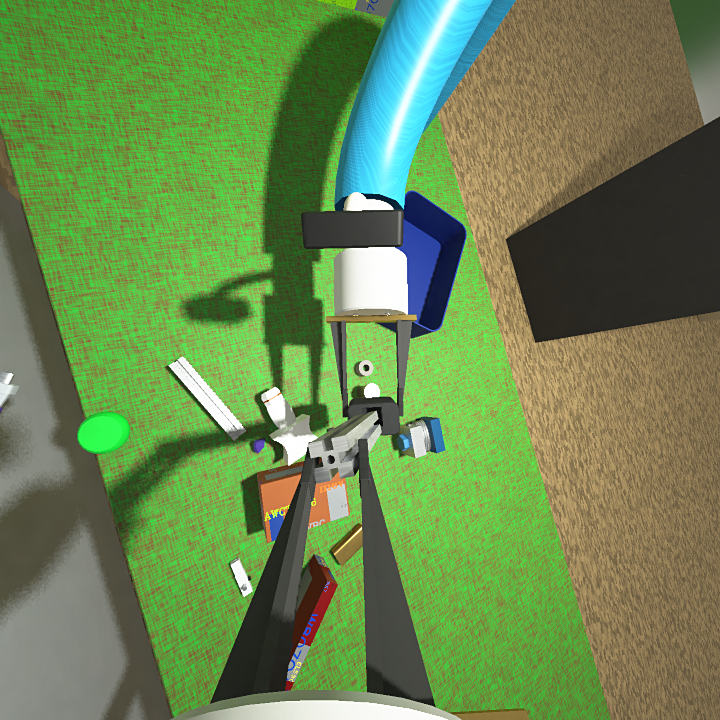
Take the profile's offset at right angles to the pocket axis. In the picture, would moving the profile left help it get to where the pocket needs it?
No
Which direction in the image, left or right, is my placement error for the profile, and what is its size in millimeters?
Left, 4.8 mm
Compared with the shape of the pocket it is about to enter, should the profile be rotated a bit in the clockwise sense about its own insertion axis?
Yes
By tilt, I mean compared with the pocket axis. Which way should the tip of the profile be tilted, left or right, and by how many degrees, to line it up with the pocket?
Left, 10 degrees
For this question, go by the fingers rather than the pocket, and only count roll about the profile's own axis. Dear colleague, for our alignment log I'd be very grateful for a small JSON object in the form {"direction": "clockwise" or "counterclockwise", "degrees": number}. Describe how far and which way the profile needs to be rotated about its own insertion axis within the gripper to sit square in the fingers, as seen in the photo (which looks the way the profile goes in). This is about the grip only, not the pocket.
{"direction": "clockwise", "degrees": 10}
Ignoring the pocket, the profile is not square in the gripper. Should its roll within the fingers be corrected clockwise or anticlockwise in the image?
Clockwise
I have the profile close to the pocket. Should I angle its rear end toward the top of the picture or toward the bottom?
Bottom
